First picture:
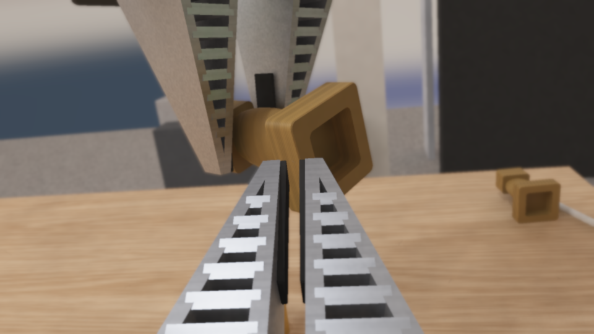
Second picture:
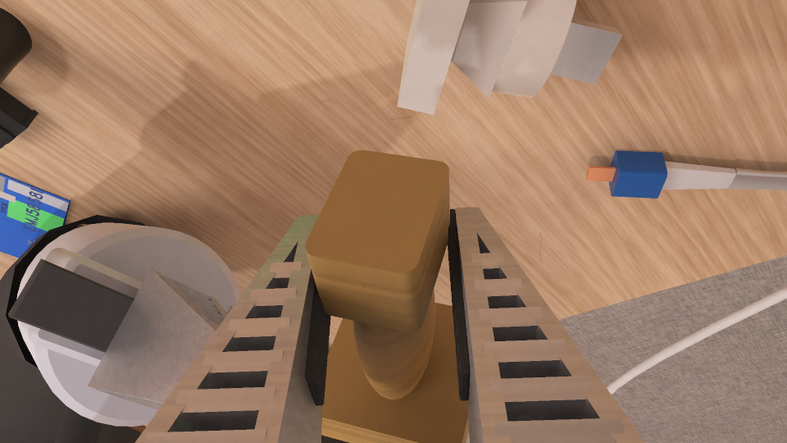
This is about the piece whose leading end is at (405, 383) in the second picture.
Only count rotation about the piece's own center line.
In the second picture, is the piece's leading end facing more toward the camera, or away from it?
away

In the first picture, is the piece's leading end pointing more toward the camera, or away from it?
toward

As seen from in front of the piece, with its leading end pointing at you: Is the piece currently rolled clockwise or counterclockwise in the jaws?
counterclockwise
